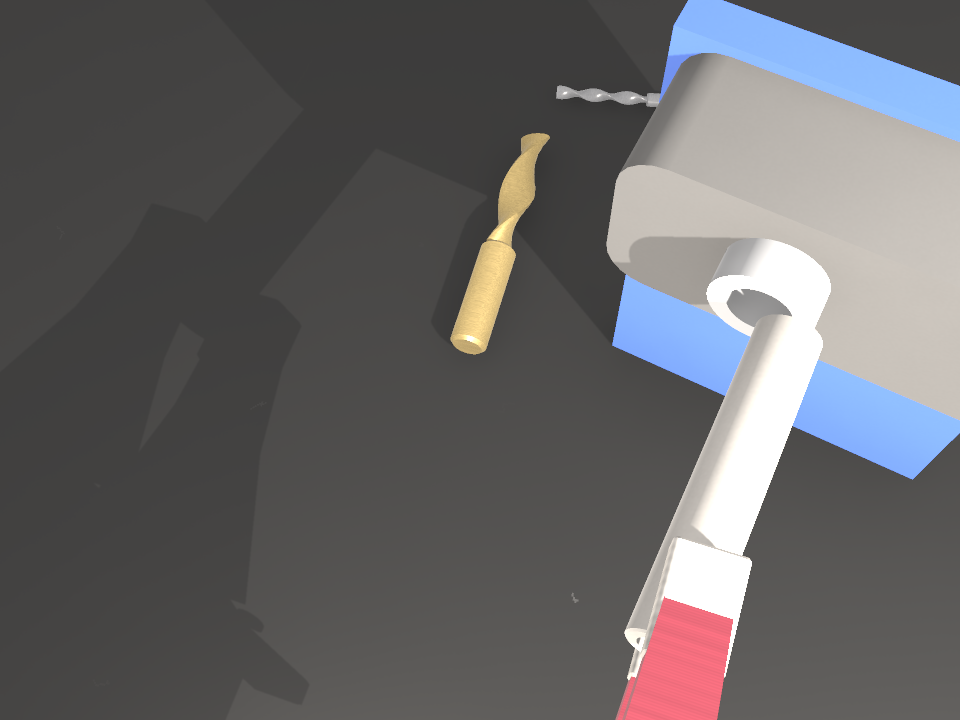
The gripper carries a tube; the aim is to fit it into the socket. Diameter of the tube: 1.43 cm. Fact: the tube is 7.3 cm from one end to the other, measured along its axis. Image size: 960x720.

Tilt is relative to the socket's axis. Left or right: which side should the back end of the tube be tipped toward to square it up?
Left
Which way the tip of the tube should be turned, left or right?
It should be turned to the right.
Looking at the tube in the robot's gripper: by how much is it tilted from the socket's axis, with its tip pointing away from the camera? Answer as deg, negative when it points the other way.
+4
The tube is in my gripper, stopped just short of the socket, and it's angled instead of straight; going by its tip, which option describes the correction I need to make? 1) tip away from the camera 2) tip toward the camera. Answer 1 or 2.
2
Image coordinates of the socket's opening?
[759, 310]
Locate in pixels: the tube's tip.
[788, 336]
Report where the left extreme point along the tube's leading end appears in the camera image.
[756, 323]
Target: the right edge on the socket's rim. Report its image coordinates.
[792, 324]
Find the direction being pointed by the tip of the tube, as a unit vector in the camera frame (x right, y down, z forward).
[0.44, -0.78, 0.44]
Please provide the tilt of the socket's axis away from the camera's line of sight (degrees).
59°
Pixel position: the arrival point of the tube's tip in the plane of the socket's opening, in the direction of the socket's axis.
[793, 325]
